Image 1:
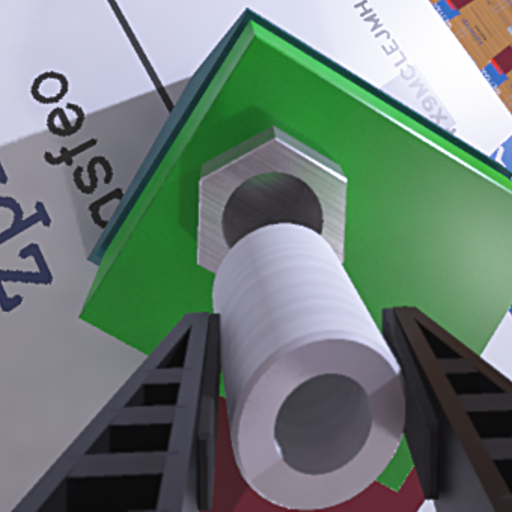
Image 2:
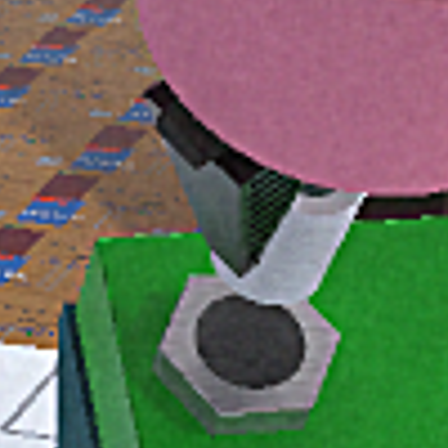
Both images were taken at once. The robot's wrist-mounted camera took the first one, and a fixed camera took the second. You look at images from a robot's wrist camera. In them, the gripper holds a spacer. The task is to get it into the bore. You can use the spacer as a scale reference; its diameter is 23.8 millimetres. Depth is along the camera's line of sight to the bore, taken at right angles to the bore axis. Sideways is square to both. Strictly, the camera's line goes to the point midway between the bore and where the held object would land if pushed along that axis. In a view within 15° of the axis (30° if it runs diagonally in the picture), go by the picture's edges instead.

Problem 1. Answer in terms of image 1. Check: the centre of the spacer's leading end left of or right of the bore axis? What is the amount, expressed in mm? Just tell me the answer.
1 mm left
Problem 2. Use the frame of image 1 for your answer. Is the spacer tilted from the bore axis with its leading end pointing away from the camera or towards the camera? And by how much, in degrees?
1° towards
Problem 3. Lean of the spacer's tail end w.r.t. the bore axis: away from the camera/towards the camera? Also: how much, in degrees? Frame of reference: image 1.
1° away
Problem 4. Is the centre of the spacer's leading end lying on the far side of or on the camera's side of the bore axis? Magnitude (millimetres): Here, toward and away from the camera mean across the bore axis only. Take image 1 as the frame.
3 mm to the camera's side
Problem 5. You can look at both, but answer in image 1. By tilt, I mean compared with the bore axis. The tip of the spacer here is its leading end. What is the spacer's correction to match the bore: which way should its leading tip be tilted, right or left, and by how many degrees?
Right, 6 degrees
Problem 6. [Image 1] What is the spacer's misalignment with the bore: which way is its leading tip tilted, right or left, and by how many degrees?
Left, 6 degrees
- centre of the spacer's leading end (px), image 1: [278, 288]
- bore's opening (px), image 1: [272, 222]
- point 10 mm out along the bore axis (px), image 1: [276, 245]
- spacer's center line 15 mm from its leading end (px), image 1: [298, 347]
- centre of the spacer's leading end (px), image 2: [266, 258]
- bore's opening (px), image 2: [250, 340]
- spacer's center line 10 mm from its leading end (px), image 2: [280, 228]
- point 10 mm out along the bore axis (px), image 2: [260, 315]
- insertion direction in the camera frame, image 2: [-0.06, 0.50, 0.86]
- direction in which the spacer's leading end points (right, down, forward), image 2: [-0.15, 0.55, 0.82]
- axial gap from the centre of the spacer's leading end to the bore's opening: 30 mm
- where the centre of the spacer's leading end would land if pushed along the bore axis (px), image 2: [236, 335]
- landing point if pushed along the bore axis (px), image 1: [266, 211]
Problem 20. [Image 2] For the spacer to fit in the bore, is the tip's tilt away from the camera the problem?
No
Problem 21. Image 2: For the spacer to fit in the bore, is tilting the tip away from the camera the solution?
Yes
